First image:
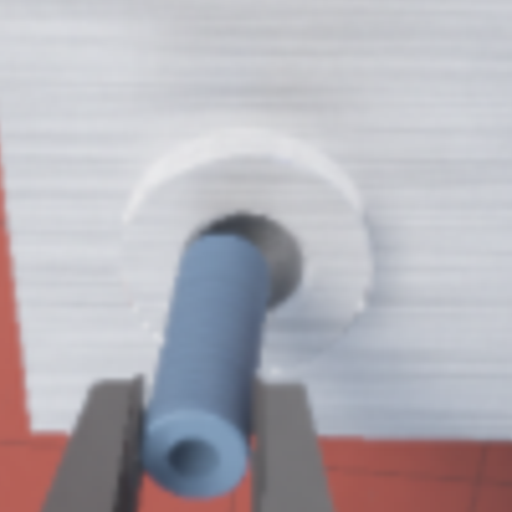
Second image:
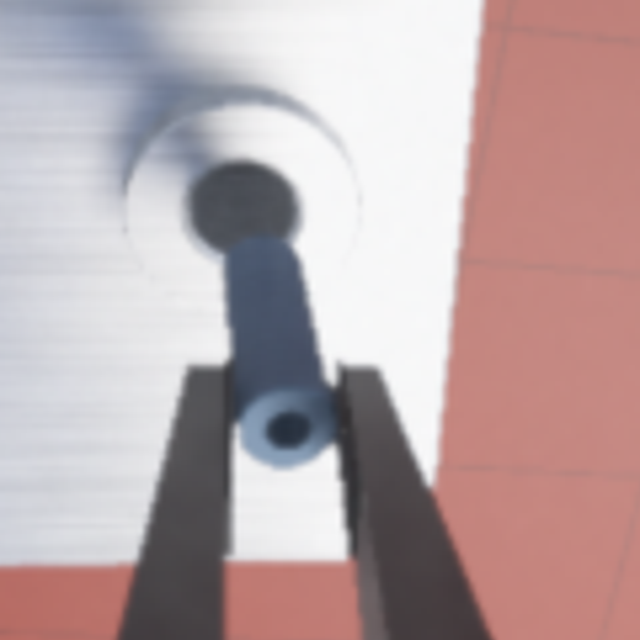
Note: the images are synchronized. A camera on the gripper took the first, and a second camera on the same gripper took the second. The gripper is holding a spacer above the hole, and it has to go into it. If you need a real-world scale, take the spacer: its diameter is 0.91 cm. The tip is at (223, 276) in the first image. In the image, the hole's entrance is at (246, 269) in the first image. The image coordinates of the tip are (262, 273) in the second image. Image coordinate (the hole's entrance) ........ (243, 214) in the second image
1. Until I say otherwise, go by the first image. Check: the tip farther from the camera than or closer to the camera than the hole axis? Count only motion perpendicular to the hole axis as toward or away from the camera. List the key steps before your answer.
The first image: tip at (223, 276), hole at (246, 269)
The second image: tip at (262, 273), hole at (243, 214)
Let g be the gap along the axis, d the offset away from the first image's camera, and s the offset to the right in the first image
s ≈ -2.2 mm
In the first image it looks 0.8 mm out along the axis: 0.5 g + 0.86 d + 0.01 s = 0.8
In the second image it looks 6.4 mm out along the axis: 0.45 g - 0.88 d - 0.15 s = 6.4
Solving: g = 7.2 mm, d = -3.2 mm
Final answer: Closer
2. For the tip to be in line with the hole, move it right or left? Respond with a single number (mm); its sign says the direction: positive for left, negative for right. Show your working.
Tip at (223, 276), hole at (246, 269)
Gap along the axis ≈ 7.2 mm
Pushed straight in, it lands at (226, 240)
Its miss has a component of 21.8 px left
Scale that way ≈ 9.82 px/mm
Offset = 21.8 / 9.82 = 2.2 mm
Final answer: -2.2
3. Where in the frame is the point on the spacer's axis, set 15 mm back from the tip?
(209, 361)
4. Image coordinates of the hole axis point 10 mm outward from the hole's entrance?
(242, 321)
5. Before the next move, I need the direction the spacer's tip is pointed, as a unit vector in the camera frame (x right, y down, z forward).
[0.04, -0.61, 0.79]
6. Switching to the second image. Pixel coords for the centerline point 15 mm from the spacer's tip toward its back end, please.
(274, 346)
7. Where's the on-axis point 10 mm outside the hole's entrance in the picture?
(246, 257)
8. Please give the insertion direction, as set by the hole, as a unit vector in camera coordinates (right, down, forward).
[-0.13, -0.43, 0.89]
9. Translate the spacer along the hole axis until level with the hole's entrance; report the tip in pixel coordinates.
(260, 242)
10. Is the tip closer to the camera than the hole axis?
No
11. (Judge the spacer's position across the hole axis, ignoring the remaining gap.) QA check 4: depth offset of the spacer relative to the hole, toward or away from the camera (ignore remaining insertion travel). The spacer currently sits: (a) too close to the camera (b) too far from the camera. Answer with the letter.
b
